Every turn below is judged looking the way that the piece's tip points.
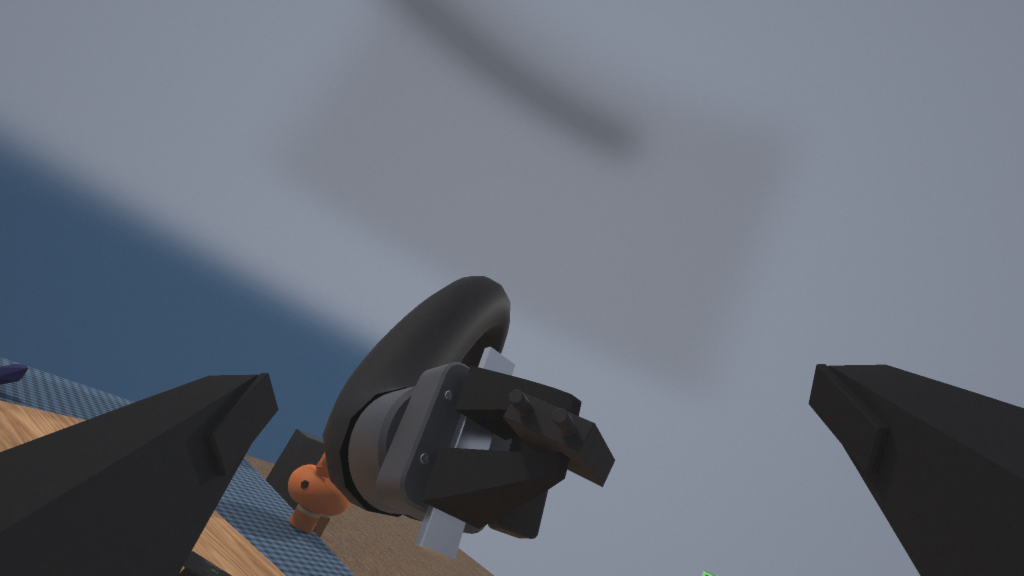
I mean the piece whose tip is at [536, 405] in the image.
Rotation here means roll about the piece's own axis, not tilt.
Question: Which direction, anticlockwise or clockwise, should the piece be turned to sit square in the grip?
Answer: Clockwise
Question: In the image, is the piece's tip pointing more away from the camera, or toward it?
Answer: Toward
